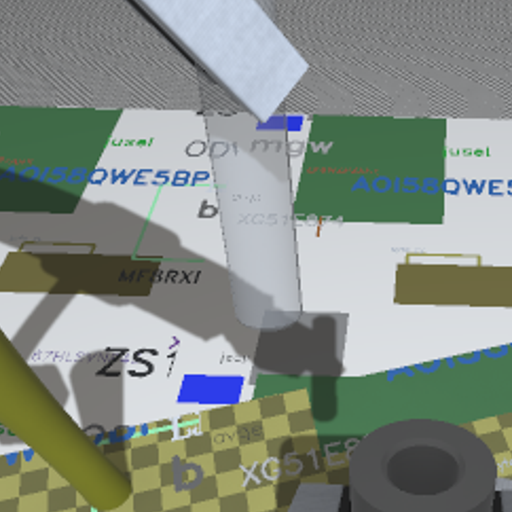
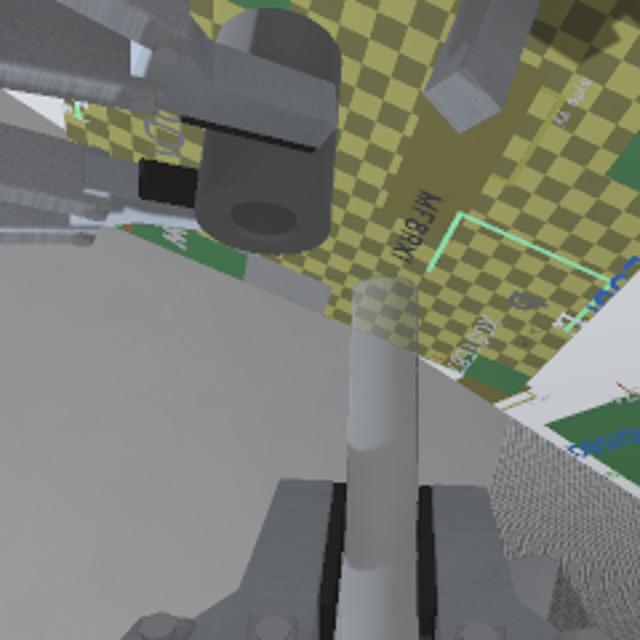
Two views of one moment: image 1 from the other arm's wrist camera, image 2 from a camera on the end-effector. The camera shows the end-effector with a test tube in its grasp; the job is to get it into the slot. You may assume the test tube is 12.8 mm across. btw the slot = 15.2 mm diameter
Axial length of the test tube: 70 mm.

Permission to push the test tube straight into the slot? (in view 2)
Not yet. Shift the test tube 26.4 mm left and 22.6 mm away from the camera. Then slide it straight in.
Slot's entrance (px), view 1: (423, 465)
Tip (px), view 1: (269, 316)
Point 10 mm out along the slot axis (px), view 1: (424, 427)
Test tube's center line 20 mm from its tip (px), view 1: (257, 214)
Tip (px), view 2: (386, 287)
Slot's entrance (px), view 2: (263, 222)
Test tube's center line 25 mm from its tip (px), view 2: (383, 411)
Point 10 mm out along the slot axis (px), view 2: (259, 262)
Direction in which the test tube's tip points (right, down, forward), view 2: [0.01, -0.96, 0.28]
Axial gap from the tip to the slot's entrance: 24.5 mm
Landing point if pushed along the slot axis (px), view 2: (390, 178)
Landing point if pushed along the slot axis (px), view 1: (284, 414)
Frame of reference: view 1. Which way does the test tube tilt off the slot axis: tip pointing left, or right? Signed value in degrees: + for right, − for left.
-1
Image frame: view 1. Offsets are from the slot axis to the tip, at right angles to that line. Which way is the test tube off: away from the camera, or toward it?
away
